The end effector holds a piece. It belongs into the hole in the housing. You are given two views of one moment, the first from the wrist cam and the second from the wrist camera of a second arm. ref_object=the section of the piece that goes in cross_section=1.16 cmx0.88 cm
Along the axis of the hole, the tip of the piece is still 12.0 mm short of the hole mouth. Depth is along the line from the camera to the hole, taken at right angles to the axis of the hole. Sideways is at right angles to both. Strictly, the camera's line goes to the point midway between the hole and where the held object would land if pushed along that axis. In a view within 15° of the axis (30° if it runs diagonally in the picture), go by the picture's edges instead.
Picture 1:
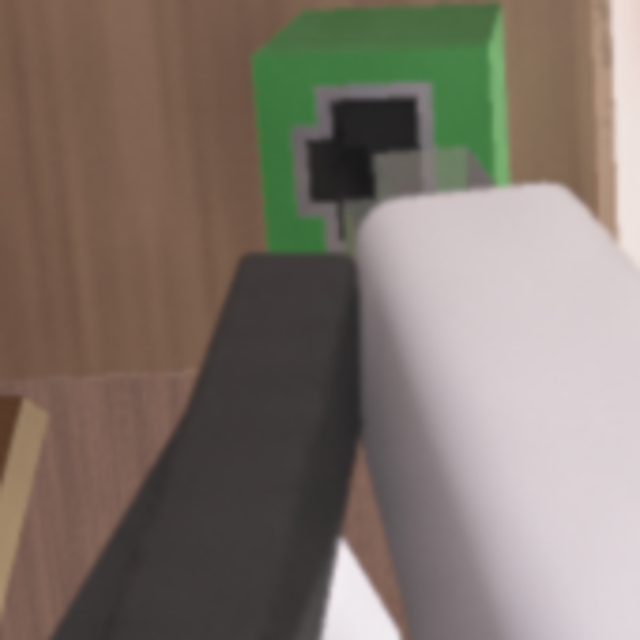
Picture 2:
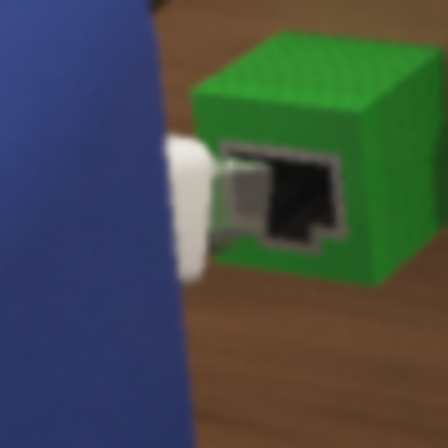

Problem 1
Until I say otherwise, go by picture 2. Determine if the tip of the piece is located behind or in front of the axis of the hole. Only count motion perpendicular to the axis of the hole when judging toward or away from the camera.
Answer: In front
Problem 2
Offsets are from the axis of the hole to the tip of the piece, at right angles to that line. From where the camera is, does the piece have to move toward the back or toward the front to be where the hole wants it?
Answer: back
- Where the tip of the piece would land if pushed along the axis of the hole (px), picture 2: (280,145)
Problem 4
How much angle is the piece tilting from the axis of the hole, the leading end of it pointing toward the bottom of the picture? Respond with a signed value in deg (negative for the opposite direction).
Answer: 13.7
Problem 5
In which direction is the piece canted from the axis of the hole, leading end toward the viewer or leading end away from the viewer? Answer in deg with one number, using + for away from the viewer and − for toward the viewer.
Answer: 11.9
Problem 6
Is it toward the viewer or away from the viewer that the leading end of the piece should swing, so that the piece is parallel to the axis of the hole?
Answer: Toward
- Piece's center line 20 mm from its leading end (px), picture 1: (490,358)
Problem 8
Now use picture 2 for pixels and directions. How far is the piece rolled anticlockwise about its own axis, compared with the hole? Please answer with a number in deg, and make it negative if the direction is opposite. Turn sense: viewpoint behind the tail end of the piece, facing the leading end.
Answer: -3.0
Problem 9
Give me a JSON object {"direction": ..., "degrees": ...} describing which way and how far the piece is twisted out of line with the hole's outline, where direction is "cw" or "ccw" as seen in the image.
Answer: {"direction": "cw", "degrees": 3.0}
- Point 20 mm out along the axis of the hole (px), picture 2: (179,268)
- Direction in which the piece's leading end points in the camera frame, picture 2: [0.45, -0.19, 0.87]
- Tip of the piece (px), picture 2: (219,189)
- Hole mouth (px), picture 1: (378,168)
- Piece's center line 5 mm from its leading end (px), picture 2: (192,193)
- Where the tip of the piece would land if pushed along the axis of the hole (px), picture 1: (438,169)
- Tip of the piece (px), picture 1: (421,225)
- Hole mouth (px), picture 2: (283,189)
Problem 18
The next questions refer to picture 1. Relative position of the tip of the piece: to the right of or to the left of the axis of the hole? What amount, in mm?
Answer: 4.7 mm right
